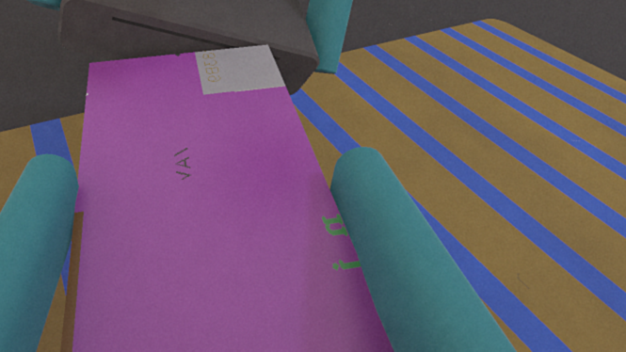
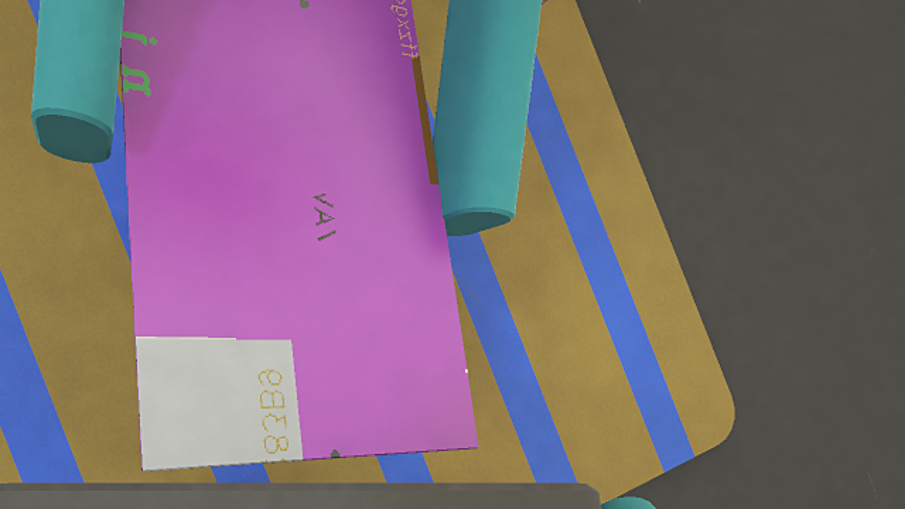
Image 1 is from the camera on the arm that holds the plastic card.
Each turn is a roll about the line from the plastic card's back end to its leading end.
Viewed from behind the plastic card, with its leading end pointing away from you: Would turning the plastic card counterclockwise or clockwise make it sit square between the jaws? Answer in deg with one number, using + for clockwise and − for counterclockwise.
1
